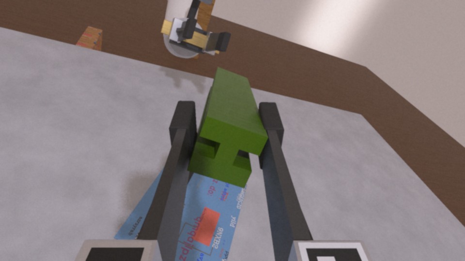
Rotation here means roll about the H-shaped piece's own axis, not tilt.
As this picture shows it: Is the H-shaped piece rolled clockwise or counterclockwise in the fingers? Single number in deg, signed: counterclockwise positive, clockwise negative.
-19.6
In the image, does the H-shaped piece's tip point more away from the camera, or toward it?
away
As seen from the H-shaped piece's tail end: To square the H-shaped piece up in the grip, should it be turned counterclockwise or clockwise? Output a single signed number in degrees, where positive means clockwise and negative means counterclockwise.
-19.6
